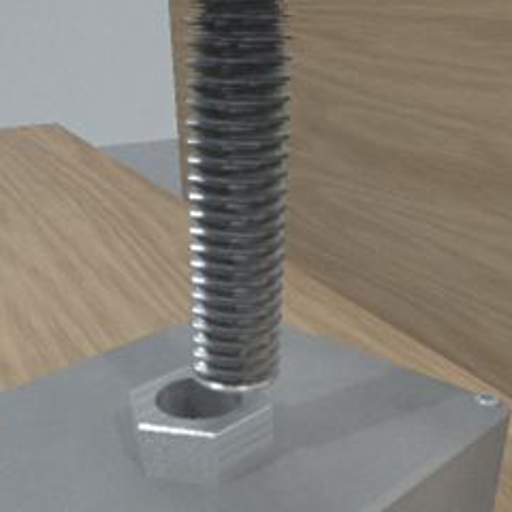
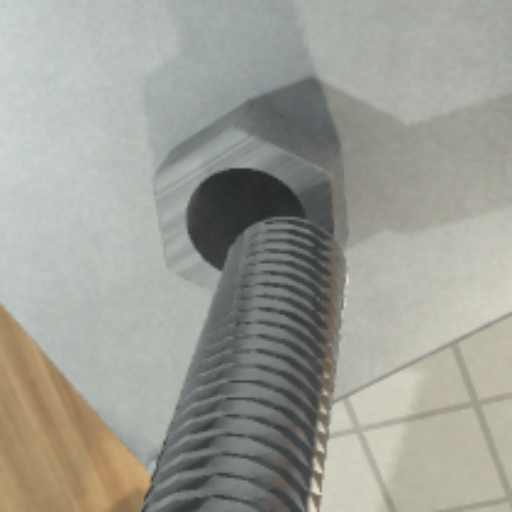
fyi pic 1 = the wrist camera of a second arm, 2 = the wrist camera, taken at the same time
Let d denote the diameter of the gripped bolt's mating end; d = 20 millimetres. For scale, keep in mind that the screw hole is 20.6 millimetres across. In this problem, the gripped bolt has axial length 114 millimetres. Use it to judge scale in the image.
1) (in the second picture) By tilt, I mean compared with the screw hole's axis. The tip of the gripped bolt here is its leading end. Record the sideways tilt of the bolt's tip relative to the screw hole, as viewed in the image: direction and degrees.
Left, 3°

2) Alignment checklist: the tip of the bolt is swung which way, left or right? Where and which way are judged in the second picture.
left

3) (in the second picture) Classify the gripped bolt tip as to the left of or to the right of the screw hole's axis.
Right

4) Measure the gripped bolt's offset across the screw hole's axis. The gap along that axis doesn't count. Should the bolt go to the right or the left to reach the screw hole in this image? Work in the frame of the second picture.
The left

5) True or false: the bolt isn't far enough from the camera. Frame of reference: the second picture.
False

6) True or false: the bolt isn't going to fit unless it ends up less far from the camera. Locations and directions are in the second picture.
True
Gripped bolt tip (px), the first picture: [235, 374]
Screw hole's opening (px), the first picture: [199, 397]
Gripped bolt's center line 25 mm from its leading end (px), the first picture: [236, 265]
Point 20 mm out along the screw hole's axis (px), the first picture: [193, 316]
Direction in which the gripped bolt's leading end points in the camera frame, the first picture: [-0.03, 0.86, 0.52]
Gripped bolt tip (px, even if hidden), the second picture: [287, 268]
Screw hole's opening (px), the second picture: [246, 224]
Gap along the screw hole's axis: 0.70 cm
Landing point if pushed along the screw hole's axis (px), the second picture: [294, 248]
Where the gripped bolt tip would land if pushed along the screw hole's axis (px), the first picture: [236, 401]
